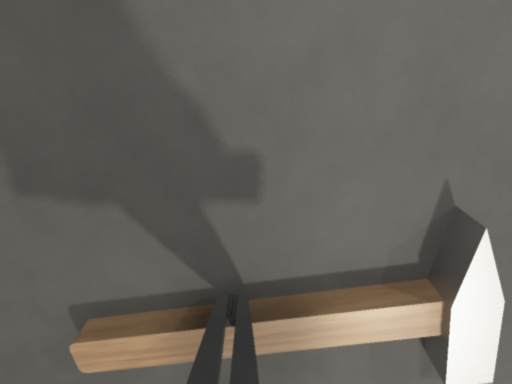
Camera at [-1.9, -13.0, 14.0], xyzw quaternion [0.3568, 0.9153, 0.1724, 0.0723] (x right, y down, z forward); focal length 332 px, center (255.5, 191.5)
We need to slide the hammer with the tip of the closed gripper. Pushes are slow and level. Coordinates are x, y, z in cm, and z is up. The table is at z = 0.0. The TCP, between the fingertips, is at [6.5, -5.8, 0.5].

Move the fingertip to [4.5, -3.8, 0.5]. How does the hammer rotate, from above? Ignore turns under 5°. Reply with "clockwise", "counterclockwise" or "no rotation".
no rotation
